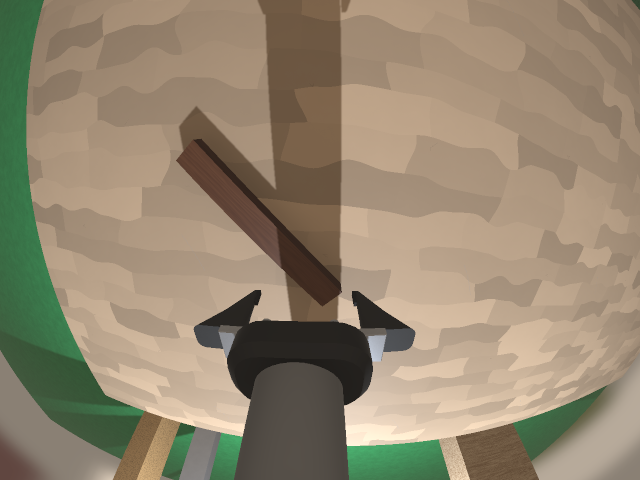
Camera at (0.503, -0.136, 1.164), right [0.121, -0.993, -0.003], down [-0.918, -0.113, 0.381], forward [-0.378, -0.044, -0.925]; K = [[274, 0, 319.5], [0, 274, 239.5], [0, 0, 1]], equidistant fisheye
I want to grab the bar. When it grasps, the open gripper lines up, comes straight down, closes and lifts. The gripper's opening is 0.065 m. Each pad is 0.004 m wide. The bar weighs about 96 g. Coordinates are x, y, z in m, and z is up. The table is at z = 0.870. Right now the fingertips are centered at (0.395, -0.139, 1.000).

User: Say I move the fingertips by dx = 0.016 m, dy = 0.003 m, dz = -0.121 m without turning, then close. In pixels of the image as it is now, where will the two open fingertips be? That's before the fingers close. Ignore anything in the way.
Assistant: (280, 218) and (340, 218)

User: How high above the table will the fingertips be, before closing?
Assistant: 0.010 m

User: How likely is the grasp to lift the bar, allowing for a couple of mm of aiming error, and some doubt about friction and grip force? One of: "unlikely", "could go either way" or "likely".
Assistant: unlikely
